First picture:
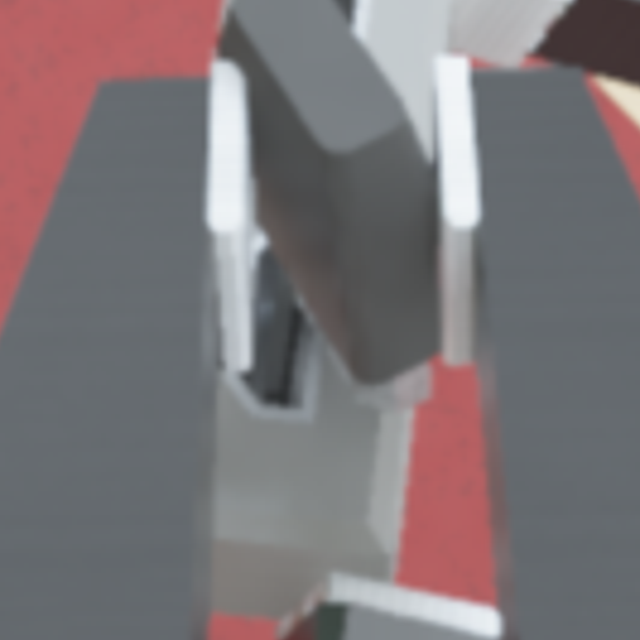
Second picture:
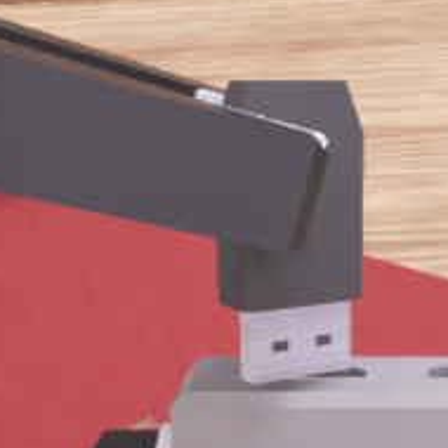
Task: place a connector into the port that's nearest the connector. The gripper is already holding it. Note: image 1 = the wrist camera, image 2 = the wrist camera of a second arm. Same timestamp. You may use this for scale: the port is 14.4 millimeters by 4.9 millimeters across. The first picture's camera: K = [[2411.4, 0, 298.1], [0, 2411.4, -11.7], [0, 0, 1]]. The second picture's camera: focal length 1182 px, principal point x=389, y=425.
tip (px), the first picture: x=354, y=335
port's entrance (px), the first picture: x=280, y=315
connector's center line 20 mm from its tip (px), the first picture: x=334, y=187
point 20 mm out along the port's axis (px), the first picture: x=269, y=172
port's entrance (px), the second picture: x=310, y=372
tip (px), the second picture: x=293, y=373
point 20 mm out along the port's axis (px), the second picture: x=306, y=217
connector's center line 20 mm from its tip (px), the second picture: x=290, y=210
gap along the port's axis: 1.6 mm
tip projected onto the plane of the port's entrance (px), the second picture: x=293, y=385
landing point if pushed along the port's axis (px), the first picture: x=355, y=345
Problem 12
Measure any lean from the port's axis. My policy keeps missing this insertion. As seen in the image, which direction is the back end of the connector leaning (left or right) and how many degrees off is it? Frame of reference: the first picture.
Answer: Left, 3 degrees
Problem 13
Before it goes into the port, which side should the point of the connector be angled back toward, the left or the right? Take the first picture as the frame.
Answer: It should be angled back toward the left.
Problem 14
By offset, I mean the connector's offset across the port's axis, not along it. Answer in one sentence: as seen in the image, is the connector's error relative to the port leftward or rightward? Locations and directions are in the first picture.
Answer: Its error is rightward.
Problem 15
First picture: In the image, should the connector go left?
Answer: Yes
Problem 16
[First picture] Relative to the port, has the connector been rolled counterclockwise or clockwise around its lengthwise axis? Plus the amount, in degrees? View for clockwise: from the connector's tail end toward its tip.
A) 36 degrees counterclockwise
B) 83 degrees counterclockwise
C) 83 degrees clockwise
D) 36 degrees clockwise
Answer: A
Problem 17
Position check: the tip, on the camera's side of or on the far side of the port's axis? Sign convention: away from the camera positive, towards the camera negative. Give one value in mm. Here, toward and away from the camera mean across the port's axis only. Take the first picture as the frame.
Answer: -2.7
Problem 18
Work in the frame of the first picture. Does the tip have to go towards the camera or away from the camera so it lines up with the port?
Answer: away
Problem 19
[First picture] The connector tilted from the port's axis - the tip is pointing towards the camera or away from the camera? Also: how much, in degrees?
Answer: 1 degree towards
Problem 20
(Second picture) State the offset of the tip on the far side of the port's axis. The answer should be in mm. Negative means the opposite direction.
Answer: -5.4
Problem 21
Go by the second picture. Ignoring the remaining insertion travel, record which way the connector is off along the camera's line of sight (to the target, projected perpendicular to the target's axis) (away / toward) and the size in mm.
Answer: Toward, 5.4 mm
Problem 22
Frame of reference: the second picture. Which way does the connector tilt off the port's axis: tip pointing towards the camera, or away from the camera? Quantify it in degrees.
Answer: 3 degrees towards
